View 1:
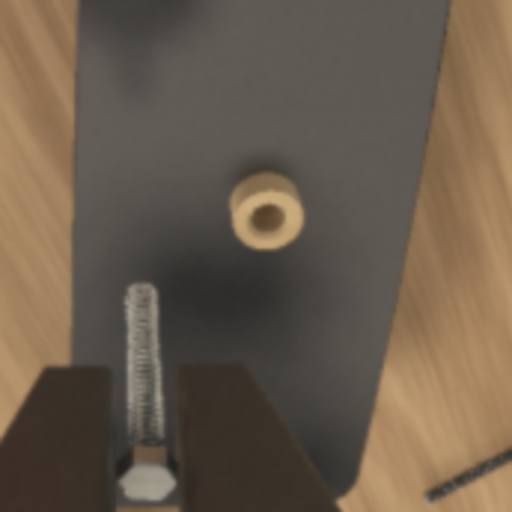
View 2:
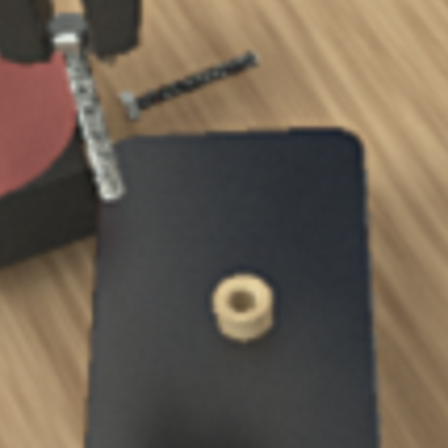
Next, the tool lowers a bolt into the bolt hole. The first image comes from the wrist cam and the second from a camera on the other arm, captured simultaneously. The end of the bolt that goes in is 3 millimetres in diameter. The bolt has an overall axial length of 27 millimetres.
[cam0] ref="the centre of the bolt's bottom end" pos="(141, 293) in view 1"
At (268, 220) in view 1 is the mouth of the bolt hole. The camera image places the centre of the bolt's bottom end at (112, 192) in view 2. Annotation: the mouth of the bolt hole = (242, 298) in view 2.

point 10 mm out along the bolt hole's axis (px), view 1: (278, 269)
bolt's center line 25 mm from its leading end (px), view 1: (147, 469)
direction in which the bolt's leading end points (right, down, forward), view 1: [-0.04, -0.36, 0.93]
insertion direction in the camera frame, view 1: [-0.04, -0.36, 0.93]
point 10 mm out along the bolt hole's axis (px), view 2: (234, 250)
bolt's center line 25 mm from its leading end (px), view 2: (70, 36)
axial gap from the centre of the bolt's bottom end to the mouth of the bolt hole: 18.8 mm
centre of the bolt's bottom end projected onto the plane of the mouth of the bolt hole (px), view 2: (137, 287)
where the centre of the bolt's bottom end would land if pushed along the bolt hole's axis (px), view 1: (138, 195)
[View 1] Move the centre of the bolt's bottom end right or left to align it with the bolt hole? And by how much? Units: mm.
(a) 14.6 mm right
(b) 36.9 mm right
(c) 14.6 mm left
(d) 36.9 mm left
a
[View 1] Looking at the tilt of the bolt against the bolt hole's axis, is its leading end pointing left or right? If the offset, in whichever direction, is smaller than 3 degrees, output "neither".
neither
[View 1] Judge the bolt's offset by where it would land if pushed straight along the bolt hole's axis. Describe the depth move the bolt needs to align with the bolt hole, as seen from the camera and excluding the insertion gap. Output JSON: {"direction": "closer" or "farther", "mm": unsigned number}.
{"direction": "farther", "mm": 5.7}
